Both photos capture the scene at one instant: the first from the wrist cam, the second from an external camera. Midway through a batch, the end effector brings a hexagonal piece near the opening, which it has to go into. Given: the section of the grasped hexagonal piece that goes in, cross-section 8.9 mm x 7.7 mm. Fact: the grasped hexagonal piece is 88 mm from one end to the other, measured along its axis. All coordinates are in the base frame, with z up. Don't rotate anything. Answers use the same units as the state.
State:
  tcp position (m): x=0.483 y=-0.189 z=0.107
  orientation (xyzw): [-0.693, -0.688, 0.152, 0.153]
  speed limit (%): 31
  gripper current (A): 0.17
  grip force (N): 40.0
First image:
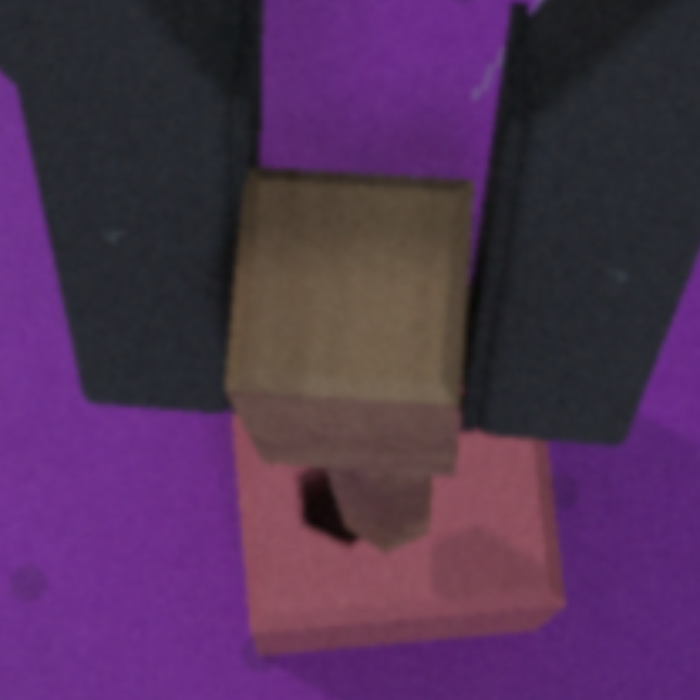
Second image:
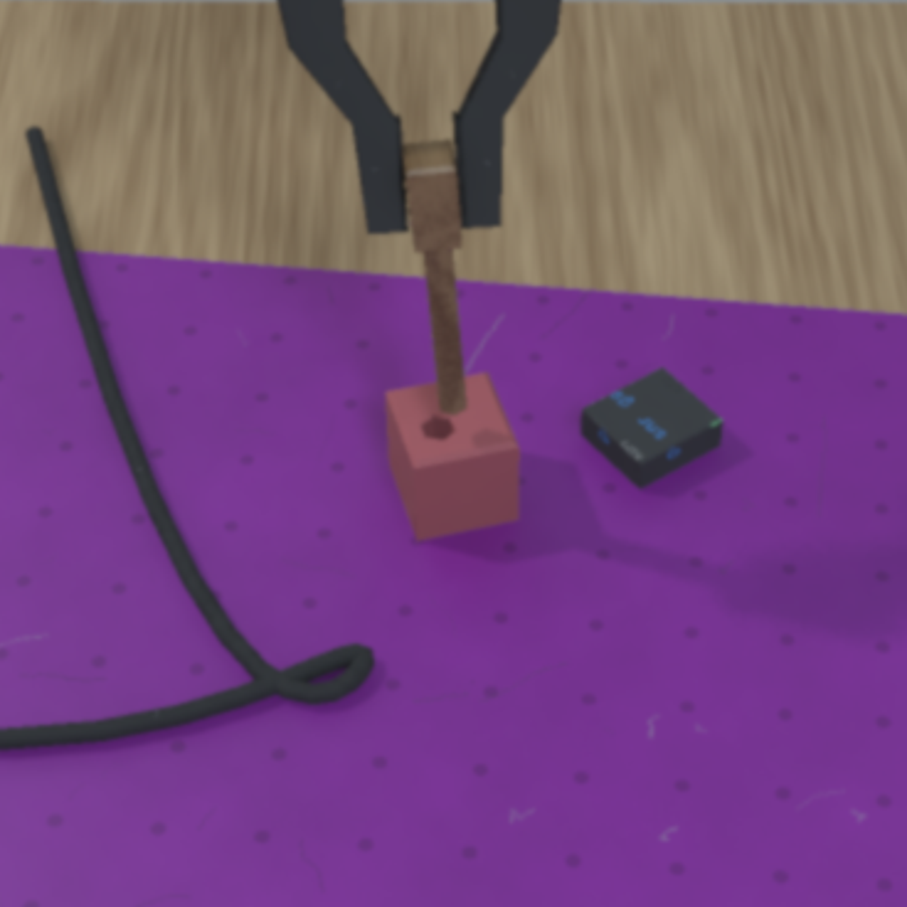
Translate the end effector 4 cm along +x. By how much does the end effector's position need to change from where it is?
x=0.040 y=0.000 z=0.000
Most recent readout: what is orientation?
[-0.693, -0.688, 0.152, 0.153]
